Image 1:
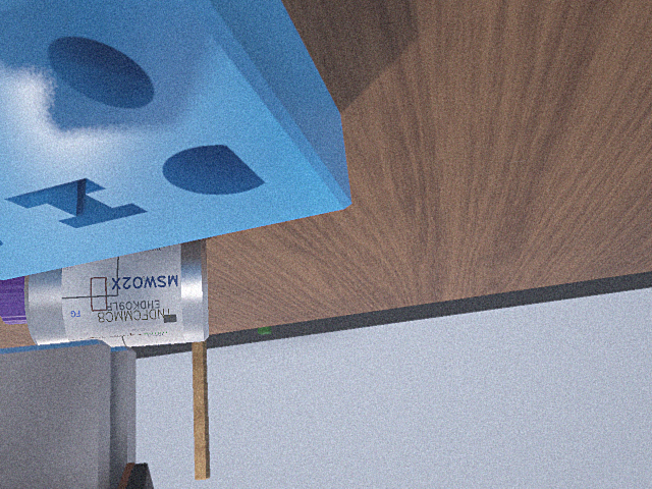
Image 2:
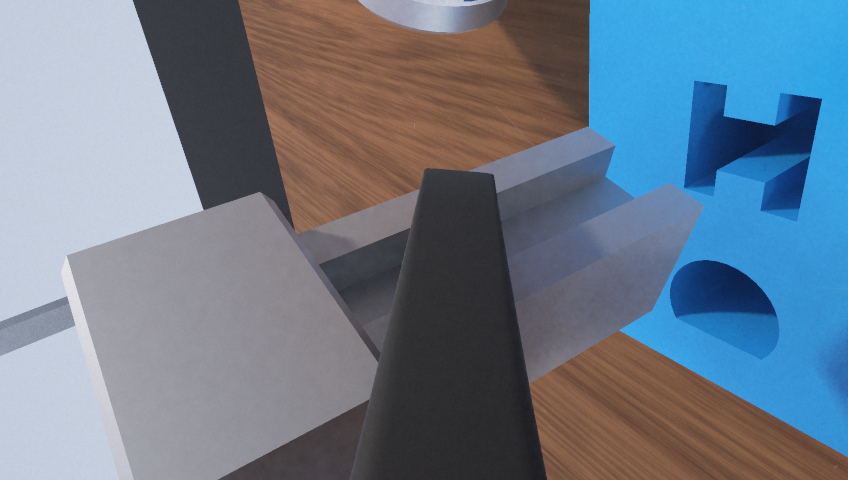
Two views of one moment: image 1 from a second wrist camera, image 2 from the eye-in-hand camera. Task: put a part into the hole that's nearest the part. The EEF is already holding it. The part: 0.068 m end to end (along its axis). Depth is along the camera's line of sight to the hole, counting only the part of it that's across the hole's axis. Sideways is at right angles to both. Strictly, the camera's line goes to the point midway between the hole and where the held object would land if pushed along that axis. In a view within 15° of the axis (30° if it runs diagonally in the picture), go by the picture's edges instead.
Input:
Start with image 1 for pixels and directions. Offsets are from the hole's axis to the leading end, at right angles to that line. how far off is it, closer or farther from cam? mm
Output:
closer, 0.8 mm

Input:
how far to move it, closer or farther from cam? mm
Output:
farther, 0.8 mm

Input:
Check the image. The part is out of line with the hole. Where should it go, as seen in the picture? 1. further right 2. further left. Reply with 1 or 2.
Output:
1

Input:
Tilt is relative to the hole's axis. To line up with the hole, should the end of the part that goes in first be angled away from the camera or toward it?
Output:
away

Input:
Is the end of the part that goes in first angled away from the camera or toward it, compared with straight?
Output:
toward
